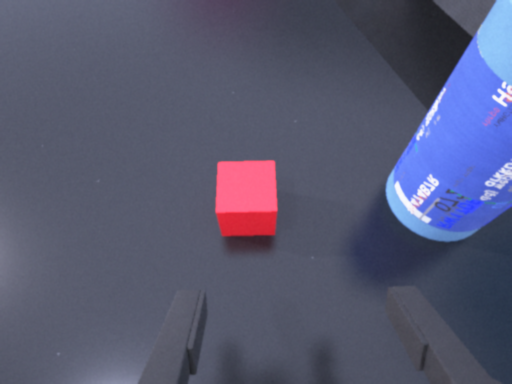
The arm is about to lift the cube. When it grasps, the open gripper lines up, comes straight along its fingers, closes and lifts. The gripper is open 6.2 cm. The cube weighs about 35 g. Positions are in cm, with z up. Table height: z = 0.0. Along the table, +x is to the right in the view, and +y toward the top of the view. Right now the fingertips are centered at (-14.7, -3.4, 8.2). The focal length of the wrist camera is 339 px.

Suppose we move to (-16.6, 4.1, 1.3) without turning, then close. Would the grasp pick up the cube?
Yes

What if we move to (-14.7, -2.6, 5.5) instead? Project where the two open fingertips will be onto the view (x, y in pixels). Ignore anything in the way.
(216, 296) and (362, 293)

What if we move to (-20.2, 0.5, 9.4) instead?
(61, 188) and (227, 185)
